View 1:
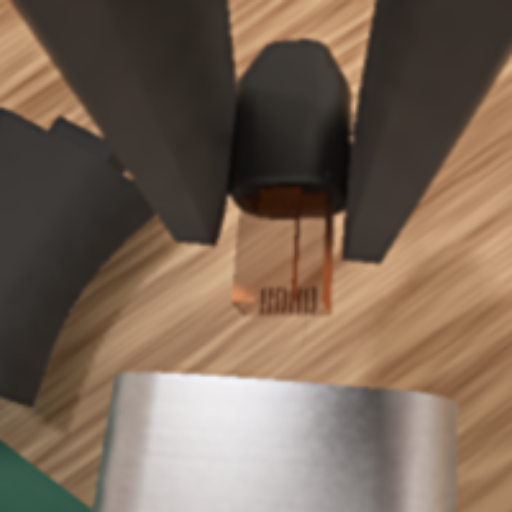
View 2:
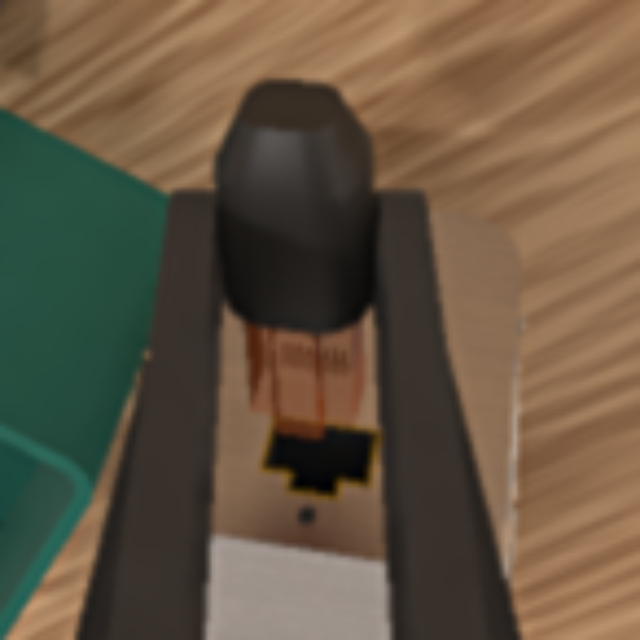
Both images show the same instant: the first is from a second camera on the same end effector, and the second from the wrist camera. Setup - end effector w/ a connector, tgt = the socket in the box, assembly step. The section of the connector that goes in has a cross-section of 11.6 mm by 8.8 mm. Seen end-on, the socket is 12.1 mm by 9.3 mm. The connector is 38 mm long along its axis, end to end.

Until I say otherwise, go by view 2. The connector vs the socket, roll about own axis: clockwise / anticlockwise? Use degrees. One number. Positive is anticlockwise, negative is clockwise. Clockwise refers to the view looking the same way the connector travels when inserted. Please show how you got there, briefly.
Across its tip, its midline runs from (258, 389) to (360, 404)
Matched to the socket, that would run from (258, 391) to (361, 402)
So it's rolled about 2° clockwise
So: -2
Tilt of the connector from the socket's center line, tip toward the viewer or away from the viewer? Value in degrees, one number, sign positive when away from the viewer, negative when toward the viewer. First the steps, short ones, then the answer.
Tip at (309, 397)
30 mm back along its center line: (294, 170)
If it were straight, that would be at (304, 179)
The difference has a component of 8.6 px away from the viewer
At about 6.55 px/mm, that's 8.6 / 6.55 = 1.3 mm
Its rear end leans asin(1.3 / 30) = 2° that way, so its tip points toward the viewer
So: -2
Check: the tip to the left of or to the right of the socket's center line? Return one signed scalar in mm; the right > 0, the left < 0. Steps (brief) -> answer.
Tip at (309, 397), socket at (320, 450)
Gap along the axis ≈ 10.4 mm
Pushed straight in, it lands at (310, 465)
Its miss has a component of 10.3 px to the left
Scale that way ≈ 8.77 px/mm
Offset = 10.3 / 8.77 = 1.2 mm
So: -1.2
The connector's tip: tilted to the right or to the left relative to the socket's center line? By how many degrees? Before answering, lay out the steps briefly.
Tip at (309, 397)
30 mm back along its center line: (294, 170)
If it were straight, that would be at (304, 179)
The difference has a component of 9.4 px to the left
At about 9.69 px/mm, that's 9.4 / 9.69 = 1.0 mm
Its rear end leans asin(1.0 / 30) = 2° that way, so its tip points to the right
So: right, 2°
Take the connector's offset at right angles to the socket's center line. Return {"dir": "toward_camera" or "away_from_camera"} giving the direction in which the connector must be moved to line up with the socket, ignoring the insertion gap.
{"dir": "away_from_camera"}
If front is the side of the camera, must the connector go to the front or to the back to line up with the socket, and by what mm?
To the back, 1.9 mm.
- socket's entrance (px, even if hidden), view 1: (283, 395)
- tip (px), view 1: (281, 310)
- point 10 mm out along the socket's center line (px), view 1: (290, 317)
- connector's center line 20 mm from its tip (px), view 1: (290, 168)
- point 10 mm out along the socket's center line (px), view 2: (319, 385)
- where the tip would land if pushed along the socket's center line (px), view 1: (273, 392)
